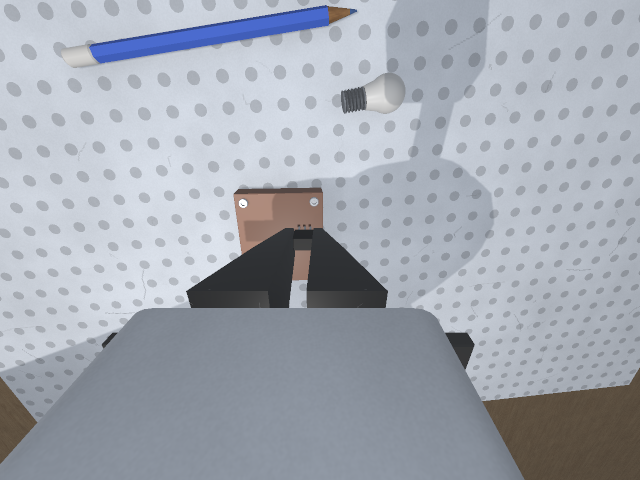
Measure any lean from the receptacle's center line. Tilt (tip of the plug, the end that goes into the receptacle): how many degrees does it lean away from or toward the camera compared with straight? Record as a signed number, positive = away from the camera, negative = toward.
-3°

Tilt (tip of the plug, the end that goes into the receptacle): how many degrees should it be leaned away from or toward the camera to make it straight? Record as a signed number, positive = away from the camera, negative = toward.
3°

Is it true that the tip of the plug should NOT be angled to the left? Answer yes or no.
no

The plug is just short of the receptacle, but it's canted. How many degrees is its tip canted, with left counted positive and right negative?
-4°

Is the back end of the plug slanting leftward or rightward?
It slants leftward.
